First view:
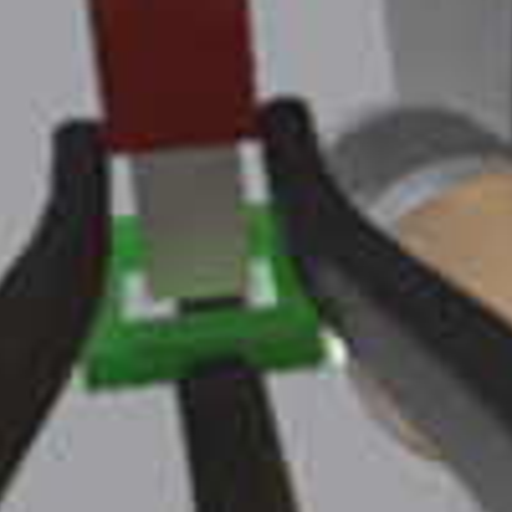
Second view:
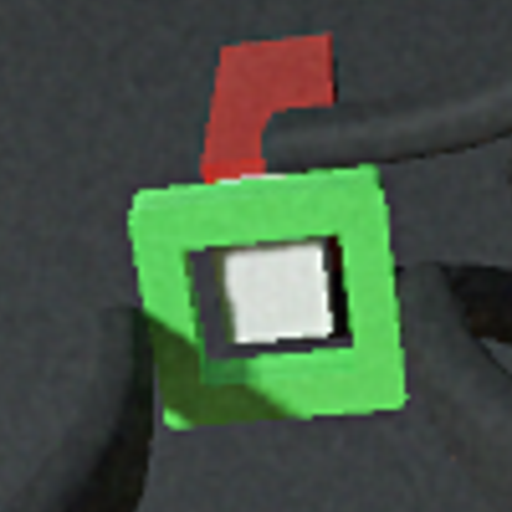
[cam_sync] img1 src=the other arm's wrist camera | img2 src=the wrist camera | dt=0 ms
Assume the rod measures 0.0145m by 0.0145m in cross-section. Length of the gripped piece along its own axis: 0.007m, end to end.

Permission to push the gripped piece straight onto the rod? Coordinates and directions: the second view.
Yes. It's lined up and straight, so push it straight on.
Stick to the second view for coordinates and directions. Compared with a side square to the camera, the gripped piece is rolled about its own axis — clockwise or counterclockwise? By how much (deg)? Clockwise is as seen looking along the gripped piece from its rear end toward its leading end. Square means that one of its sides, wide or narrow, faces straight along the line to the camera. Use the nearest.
10 degrees counterclockwise
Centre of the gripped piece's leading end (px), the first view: (193, 269)
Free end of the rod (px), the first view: (197, 267)
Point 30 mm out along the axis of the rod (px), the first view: (216, 438)
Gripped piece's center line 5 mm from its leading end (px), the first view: (196, 299)
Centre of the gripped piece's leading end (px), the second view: (271, 288)
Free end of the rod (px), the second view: (272, 291)
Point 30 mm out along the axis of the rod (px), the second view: (266, 410)
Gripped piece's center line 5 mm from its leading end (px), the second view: (270, 306)
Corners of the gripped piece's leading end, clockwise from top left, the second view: (132, 191), (380, 164), (404, 381), (171, 403)
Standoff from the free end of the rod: 0.2 mm
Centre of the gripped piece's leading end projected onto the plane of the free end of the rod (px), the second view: (271, 287)
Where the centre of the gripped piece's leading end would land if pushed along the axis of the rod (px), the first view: (193, 267)
